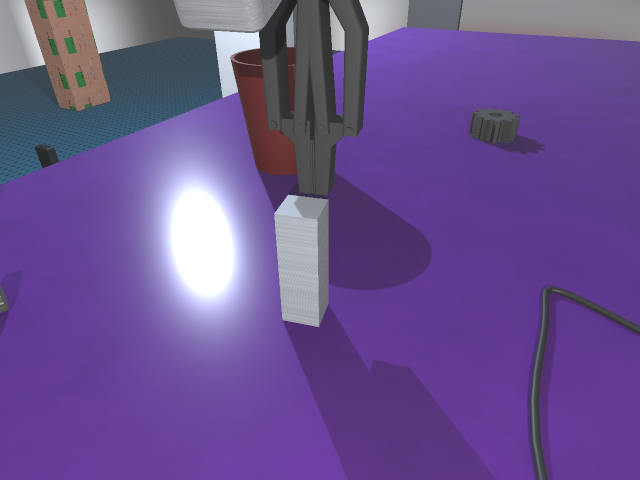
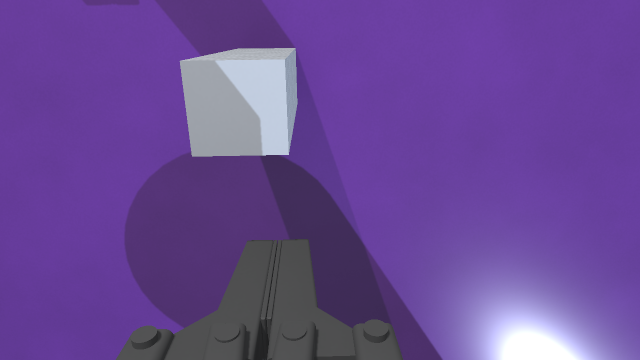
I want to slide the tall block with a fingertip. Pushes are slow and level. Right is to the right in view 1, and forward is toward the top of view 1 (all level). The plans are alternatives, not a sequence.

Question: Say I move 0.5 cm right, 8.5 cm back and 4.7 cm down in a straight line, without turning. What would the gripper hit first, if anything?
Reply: The tall block

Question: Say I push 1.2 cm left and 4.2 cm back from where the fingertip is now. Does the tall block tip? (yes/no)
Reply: yes
